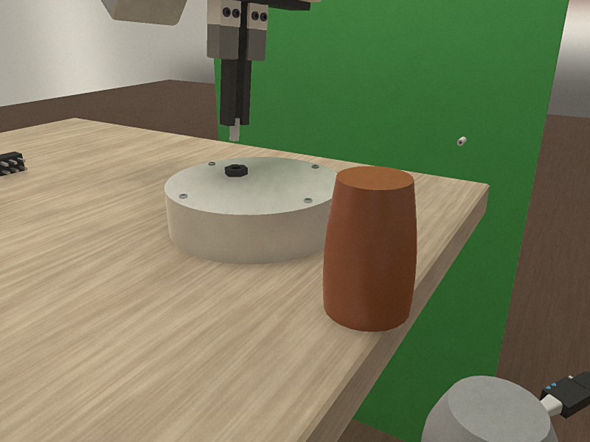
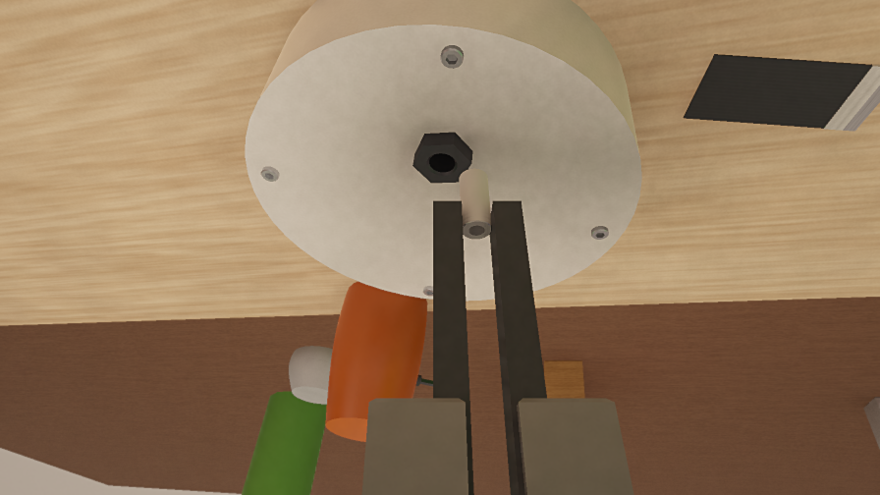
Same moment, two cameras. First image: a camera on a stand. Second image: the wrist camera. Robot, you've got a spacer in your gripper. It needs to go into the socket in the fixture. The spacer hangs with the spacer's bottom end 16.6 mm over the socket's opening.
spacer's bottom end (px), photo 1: (234, 140)
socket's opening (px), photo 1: (236, 167)
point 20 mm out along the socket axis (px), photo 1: (234, 140)
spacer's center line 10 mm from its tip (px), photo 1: (234, 126)
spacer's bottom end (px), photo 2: (473, 178)
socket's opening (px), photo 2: (441, 164)
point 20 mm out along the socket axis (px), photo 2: (434, 218)
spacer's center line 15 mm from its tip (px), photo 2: (476, 225)
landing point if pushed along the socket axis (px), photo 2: (476, 133)
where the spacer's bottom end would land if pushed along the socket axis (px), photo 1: (235, 161)
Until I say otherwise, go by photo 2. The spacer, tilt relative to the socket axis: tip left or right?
left
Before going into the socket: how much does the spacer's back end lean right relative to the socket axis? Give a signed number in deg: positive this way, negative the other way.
6
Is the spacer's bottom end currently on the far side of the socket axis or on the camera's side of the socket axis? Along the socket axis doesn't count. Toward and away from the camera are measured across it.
camera's side
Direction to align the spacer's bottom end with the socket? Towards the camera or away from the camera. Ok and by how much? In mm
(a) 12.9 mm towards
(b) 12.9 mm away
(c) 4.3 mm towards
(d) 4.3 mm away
b
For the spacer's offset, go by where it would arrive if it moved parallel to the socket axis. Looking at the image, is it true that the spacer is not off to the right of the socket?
No
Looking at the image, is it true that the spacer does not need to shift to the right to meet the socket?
Yes
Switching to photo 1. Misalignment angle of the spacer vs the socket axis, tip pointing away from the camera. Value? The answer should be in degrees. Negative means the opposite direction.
-3
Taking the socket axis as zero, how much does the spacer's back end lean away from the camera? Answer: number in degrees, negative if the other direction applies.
3
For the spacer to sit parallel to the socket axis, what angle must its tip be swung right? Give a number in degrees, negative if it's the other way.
5
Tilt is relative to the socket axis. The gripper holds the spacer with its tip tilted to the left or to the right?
The tip is tilted to the left.
